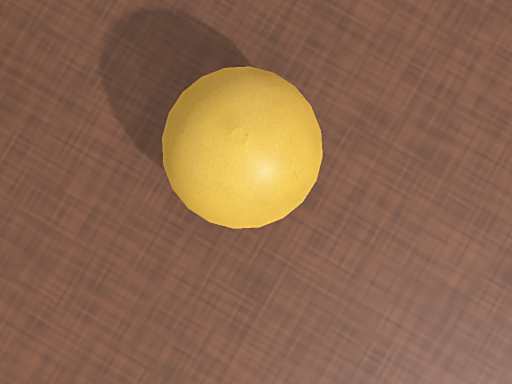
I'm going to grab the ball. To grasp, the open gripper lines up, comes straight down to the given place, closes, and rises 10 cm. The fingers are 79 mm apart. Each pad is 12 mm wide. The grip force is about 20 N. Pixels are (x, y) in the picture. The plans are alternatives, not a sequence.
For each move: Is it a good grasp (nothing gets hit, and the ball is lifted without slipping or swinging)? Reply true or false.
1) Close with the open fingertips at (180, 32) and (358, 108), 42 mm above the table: false
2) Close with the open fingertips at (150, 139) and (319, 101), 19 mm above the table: true
